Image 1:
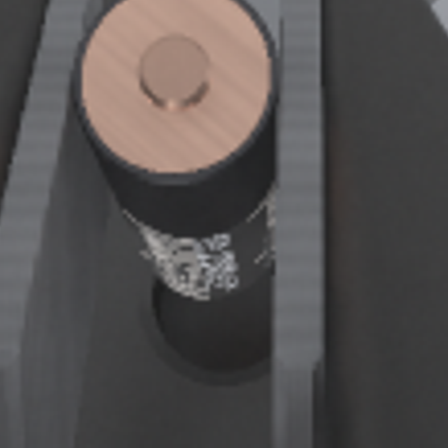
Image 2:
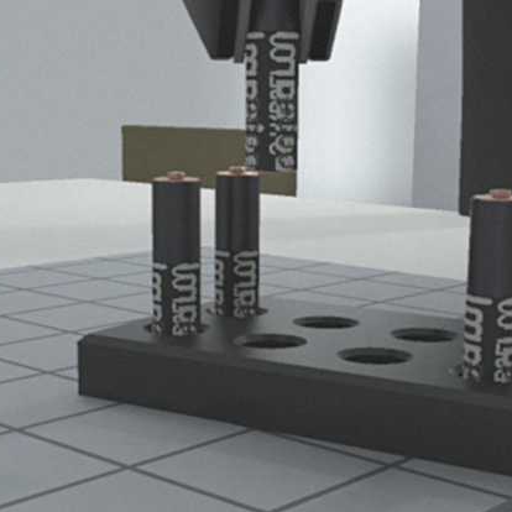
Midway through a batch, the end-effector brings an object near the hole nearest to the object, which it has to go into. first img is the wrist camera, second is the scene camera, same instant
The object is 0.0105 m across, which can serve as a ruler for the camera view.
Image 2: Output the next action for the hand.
It's lined up and straight, so guide it straight in.
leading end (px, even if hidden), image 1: x=210, y=219
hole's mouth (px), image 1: x=225, y=290
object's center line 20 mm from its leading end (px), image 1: x=197, y=165
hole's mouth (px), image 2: x=270, y=340
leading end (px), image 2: x=271, y=171
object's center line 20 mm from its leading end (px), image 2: x=272, y=67
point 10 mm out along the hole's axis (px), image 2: x=271, y=293
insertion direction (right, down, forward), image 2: [-0.01, 0.98, 0.20]
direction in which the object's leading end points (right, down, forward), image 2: [0.00, 0.98, 0.21]
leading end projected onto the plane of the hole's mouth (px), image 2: x=269, y=341
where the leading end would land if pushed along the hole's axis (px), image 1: x=229, y=285
